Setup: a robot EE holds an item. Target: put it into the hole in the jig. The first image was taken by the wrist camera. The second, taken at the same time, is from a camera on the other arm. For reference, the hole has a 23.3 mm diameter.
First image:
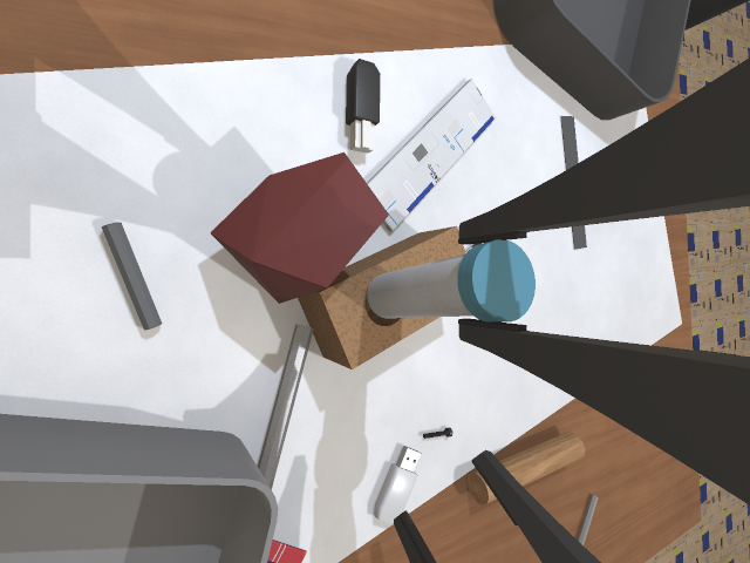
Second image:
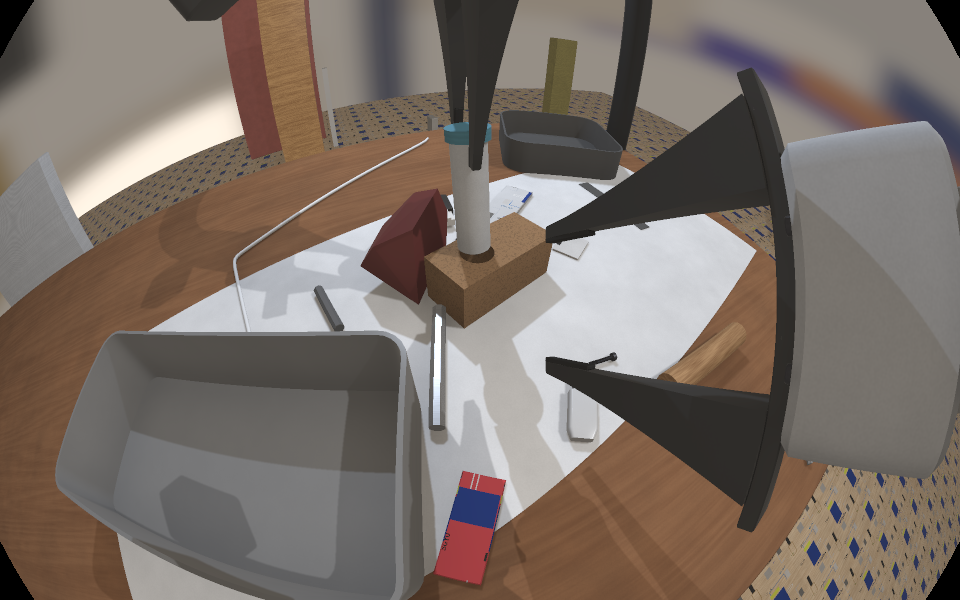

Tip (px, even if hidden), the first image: [386, 295]
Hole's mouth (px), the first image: [386, 302]
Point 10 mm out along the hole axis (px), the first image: [396, 303]
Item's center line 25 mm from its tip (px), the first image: [413, 292]
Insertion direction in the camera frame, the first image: [-0.48, 0.00, 0.88]
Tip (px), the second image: [474, 246]
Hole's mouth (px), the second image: [477, 252]
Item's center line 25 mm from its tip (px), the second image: [472, 213]
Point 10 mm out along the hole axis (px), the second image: [477, 240]
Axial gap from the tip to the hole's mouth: 2 mm
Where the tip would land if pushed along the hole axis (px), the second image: [473, 249]
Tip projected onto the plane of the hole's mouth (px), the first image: [384, 295]
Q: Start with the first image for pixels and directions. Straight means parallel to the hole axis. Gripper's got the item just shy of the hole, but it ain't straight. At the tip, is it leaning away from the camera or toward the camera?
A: Away
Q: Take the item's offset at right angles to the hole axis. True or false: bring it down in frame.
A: True
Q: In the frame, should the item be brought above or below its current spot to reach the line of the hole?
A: Below
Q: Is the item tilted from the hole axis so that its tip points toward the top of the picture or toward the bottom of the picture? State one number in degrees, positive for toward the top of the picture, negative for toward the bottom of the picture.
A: -5
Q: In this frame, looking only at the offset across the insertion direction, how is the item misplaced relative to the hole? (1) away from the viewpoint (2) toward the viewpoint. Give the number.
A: 2
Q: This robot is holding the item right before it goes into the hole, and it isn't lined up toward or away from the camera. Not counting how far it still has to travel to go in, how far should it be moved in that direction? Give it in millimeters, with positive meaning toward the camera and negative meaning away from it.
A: -1 mm
